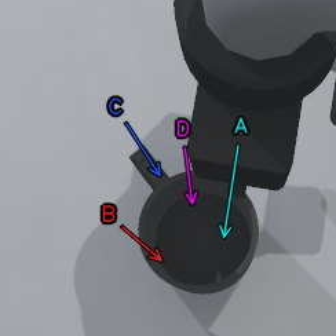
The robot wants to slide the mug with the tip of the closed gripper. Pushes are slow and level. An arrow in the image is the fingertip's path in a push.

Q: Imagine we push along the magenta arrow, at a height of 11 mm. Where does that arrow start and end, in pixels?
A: From [184, 147] to [192, 203]

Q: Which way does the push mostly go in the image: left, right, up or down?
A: down

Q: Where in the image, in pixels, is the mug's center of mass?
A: [195, 228]

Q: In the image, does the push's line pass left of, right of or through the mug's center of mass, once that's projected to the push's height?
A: Through it

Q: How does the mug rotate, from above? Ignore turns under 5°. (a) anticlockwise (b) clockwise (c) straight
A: c
